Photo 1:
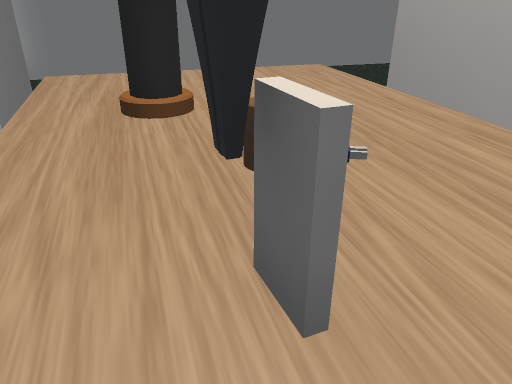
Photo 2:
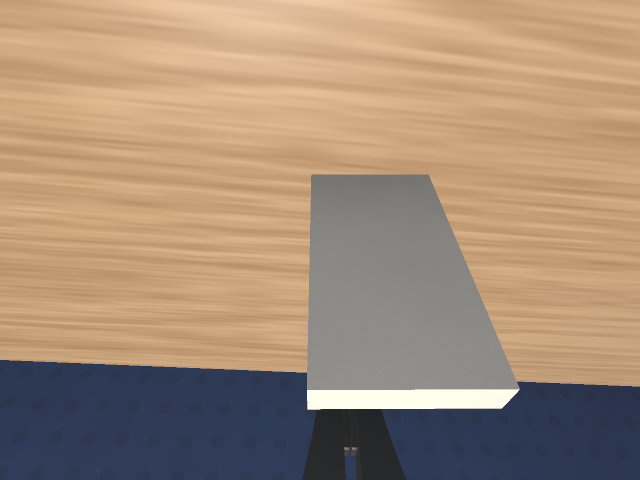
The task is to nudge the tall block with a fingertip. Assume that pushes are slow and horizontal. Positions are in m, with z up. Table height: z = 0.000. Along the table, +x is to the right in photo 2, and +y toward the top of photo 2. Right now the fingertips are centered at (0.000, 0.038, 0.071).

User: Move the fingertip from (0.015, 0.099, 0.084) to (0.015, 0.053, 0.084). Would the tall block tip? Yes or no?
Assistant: Yes
